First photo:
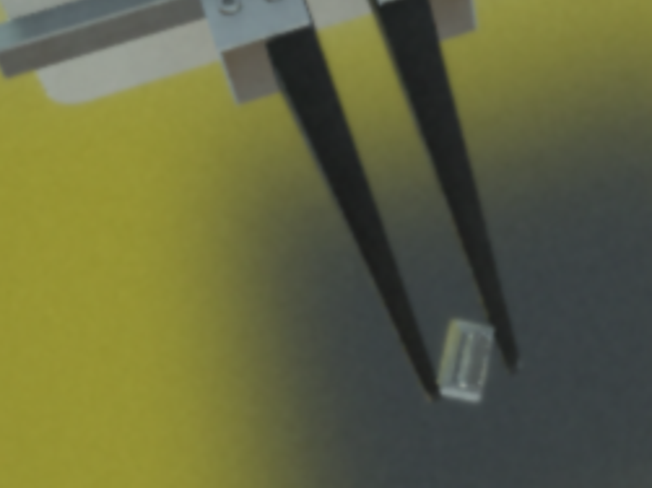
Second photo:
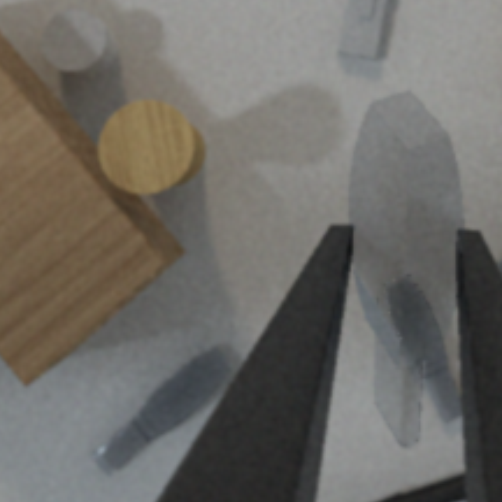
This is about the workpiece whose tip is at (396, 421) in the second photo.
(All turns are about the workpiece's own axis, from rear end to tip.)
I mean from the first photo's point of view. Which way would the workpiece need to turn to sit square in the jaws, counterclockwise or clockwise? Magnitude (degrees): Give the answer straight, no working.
Counterclockwise, 31°

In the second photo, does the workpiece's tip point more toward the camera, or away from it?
Away

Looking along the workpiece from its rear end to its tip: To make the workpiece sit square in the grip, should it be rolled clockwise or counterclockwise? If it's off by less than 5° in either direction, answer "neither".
Clockwise

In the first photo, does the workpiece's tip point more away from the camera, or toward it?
Toward
